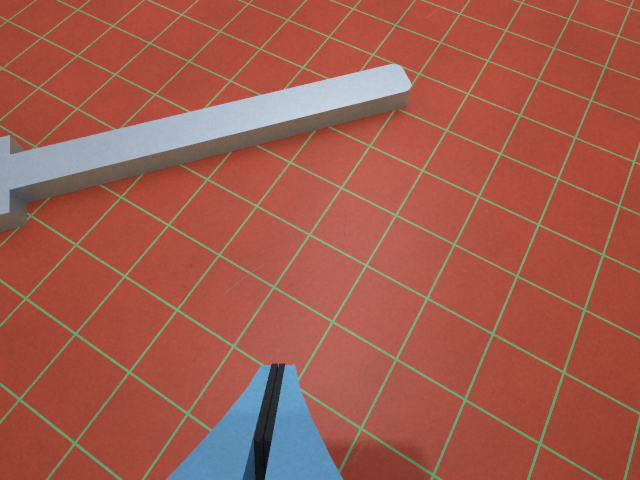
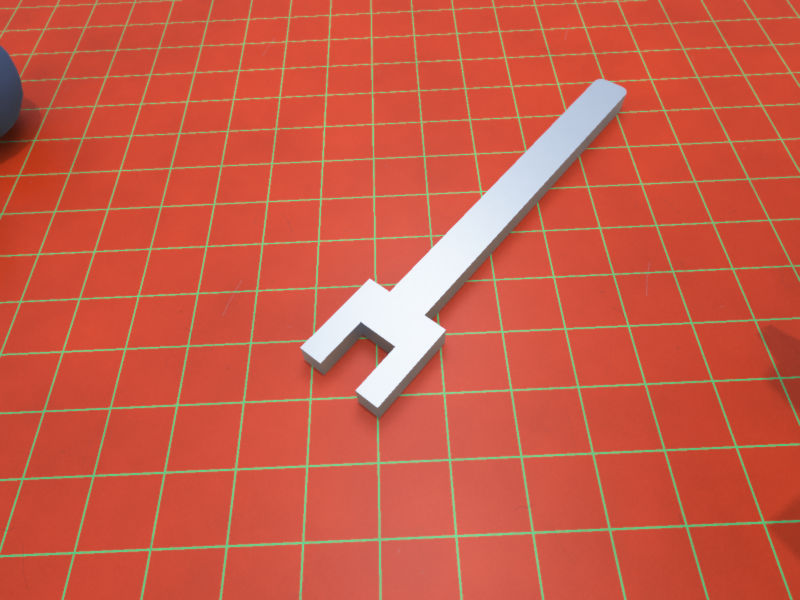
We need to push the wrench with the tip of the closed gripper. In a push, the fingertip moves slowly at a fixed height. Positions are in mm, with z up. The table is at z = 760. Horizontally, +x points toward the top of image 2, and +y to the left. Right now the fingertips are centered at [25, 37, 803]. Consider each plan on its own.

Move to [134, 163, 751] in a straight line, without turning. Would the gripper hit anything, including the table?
Yes

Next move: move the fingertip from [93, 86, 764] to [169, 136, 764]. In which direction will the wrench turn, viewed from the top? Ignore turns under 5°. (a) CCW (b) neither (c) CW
a

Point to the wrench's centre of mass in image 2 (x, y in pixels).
[485, 226]

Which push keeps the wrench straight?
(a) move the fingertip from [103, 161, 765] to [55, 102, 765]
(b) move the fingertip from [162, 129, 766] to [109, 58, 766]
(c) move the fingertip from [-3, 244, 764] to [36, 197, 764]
(c)

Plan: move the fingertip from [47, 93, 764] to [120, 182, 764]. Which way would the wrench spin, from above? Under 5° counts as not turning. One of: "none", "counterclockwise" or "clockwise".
counterclockwise

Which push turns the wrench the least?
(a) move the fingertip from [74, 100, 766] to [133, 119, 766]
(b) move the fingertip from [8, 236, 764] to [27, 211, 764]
(b)

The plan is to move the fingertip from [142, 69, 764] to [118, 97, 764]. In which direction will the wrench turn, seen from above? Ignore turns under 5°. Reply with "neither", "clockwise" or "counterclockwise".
neither

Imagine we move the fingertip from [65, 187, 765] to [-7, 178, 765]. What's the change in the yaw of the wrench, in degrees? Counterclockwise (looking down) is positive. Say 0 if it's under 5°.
24

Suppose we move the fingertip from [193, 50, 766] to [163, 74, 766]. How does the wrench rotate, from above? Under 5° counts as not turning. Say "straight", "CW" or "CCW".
straight
